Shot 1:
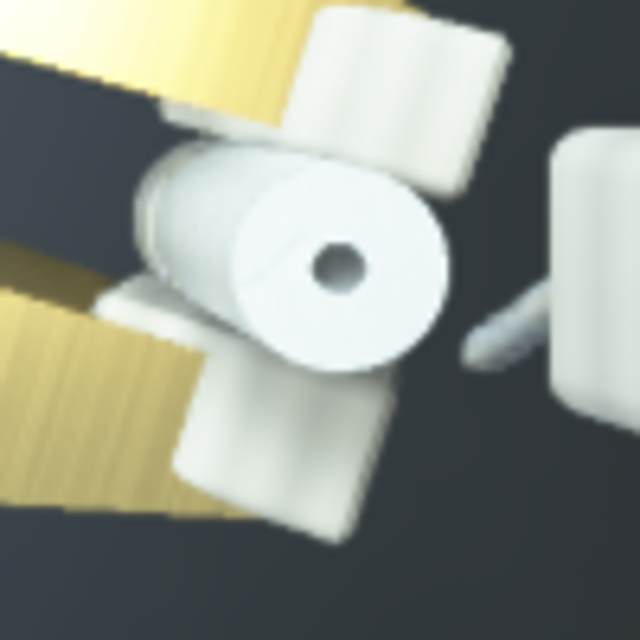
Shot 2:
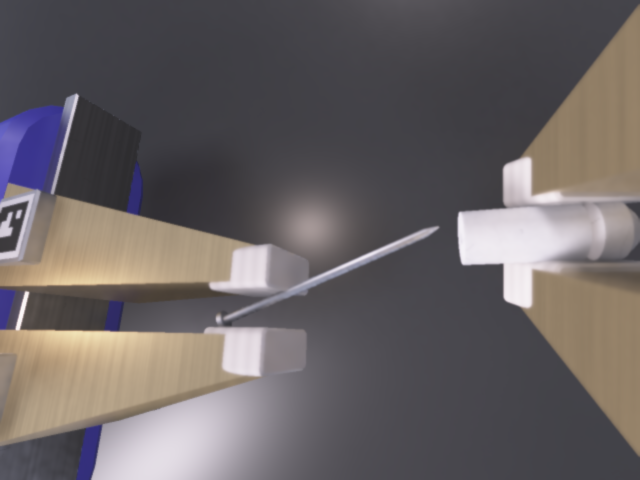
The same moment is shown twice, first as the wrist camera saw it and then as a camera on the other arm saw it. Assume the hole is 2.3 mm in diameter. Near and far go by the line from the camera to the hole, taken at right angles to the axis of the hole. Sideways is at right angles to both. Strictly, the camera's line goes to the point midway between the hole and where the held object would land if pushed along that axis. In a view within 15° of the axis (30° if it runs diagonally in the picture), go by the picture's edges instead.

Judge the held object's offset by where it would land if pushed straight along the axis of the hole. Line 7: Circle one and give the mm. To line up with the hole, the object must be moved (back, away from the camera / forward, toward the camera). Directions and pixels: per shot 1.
Forward, toward the camera, 5.3 mm
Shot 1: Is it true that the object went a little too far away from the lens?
Yes
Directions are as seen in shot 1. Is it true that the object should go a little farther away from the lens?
No
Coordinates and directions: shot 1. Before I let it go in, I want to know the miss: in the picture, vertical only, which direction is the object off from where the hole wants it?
Down
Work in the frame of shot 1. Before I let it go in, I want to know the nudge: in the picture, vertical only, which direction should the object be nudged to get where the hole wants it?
Up
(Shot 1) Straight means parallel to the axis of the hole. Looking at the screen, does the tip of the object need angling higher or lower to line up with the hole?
Higher
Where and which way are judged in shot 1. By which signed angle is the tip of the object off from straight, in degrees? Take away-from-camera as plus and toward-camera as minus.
+9°
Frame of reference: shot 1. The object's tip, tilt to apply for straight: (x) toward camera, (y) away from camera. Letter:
x
